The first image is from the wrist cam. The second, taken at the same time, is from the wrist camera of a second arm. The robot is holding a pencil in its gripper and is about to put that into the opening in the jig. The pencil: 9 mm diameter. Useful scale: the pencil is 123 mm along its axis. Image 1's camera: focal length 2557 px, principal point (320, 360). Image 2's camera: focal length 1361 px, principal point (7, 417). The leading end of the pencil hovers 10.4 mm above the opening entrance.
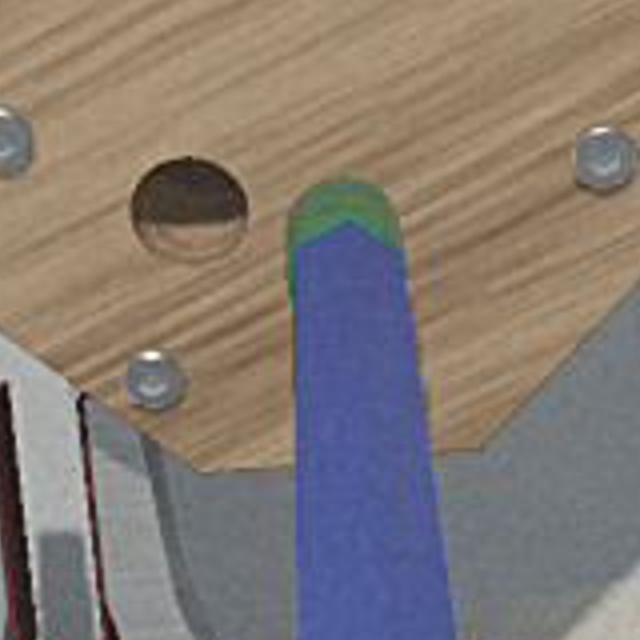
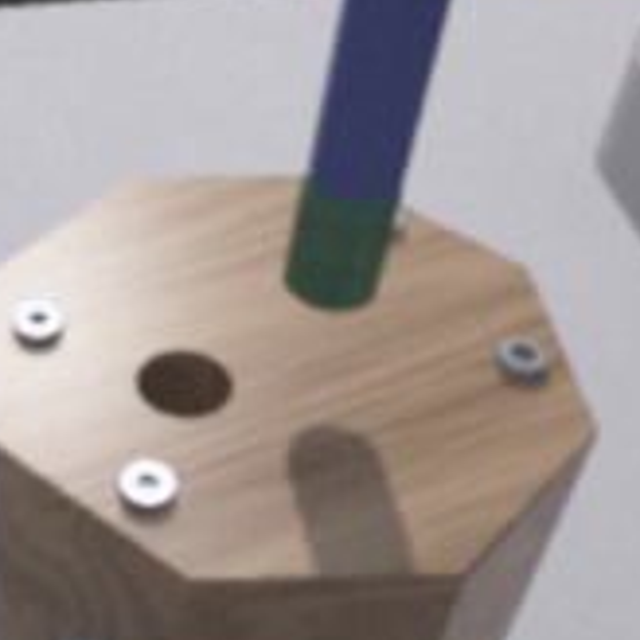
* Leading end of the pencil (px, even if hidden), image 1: (342, 229)
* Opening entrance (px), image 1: (189, 212)
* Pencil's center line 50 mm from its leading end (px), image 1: (360, 474)
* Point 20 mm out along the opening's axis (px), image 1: (171, 314)
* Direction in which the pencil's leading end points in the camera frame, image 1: [-0.01, -0.34, 0.94]
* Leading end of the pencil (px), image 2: (327, 291)
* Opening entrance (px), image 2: (184, 383)
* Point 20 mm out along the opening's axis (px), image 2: (203, 223)
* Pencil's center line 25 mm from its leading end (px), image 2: (385, 43)
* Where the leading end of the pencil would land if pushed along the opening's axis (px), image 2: (310, 370)
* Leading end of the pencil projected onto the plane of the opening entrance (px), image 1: (344, 179)
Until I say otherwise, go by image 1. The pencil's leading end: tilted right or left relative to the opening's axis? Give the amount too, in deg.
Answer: Left, 1°
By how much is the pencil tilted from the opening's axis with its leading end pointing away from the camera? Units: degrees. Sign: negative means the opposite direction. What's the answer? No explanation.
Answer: 6
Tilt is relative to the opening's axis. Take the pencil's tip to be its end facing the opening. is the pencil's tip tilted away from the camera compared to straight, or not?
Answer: yes
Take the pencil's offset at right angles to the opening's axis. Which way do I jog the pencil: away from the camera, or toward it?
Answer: away
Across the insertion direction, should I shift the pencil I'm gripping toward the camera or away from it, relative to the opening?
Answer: I should shift it away from the camera.
